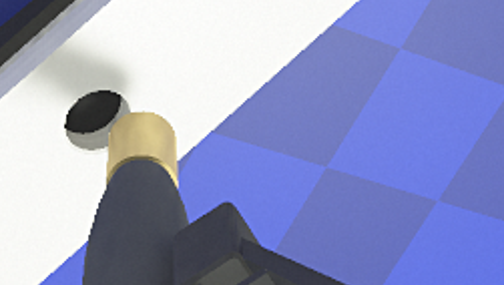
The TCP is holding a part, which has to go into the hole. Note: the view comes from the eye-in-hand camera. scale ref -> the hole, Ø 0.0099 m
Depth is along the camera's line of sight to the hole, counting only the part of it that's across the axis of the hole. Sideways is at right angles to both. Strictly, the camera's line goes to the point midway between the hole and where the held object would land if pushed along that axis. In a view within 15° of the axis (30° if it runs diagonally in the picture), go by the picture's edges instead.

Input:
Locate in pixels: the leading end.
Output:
[142, 140]
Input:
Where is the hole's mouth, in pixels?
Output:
[98, 122]
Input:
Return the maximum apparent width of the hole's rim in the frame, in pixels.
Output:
70
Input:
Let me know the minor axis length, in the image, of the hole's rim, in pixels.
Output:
56
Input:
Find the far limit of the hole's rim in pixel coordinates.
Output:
[112, 146]
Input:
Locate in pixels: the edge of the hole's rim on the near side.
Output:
[84, 97]
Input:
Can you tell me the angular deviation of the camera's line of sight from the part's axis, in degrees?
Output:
28
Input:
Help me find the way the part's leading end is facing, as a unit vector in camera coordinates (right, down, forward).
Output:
[0.01, -0.30, 0.95]
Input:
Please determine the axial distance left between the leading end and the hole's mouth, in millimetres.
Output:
8.8
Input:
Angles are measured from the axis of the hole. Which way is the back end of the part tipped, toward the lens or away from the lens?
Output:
Toward the lens
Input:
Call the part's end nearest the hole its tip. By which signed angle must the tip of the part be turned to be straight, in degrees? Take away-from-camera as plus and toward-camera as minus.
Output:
-13°
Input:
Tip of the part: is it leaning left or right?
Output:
Right.
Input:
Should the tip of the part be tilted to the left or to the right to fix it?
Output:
The tip should be tilted to the left.
